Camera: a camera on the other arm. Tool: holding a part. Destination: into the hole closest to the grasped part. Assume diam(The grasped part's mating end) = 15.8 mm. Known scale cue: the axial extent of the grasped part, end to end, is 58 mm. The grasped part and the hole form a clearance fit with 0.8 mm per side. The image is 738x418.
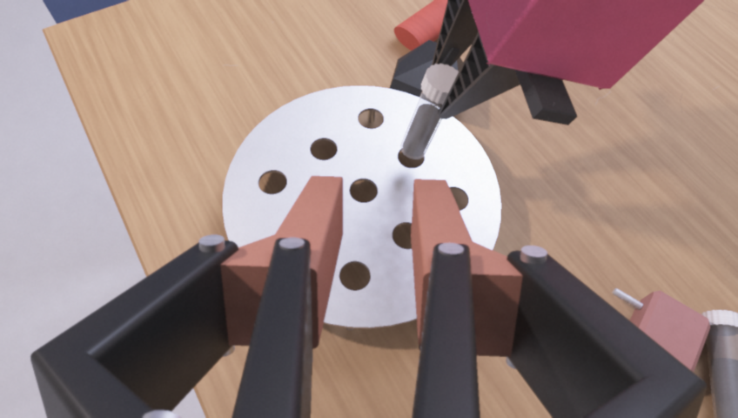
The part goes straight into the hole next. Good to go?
Not yet. Tilt the part's top 9 degrees left and 4 degrees toward the camera, pivoting on its leading end. Move the part 5 mm away from the camera. Then guide it straight in.
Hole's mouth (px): (411, 156)
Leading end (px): (412, 149)
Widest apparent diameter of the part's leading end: 24 px
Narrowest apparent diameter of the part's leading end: 18 px
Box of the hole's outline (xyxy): [397, 145, 425, 168]
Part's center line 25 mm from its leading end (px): (425, 121)
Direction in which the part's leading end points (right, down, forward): [-0.20, 0.51, 0.84]
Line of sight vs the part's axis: 41 degrees
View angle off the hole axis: 35 degrees
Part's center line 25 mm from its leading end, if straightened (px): (418, 122)
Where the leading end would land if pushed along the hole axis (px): (410, 163)
